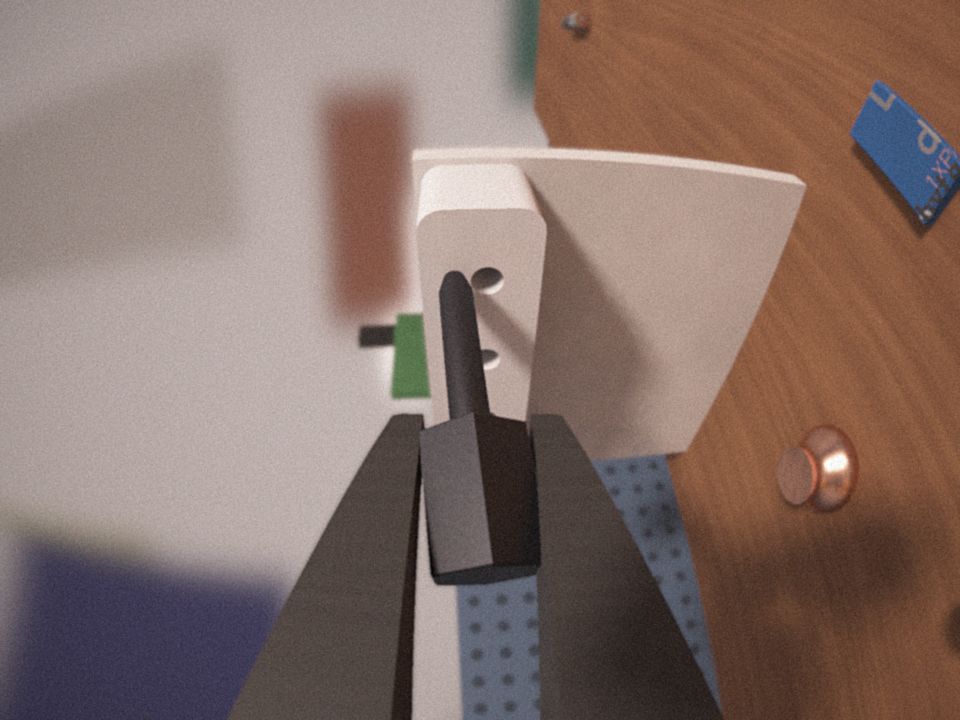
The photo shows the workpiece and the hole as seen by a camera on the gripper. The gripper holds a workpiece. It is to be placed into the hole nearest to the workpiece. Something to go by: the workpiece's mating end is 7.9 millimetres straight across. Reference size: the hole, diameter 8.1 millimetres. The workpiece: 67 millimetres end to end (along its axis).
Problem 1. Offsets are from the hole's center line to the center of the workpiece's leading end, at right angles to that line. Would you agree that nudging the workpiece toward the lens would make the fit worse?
Yes
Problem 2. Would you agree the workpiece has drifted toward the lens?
Yes
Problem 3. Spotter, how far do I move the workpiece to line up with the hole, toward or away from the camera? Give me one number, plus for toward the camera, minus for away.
-2.9 mm
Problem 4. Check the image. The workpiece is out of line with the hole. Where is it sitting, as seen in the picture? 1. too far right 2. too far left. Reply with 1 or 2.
2
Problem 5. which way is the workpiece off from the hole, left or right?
left
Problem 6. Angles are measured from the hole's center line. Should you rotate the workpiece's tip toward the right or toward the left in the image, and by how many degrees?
Toward the right, 2.7°
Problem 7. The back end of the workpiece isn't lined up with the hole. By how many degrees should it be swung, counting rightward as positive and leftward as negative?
-2.7°
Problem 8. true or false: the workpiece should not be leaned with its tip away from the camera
false
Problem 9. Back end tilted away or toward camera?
away
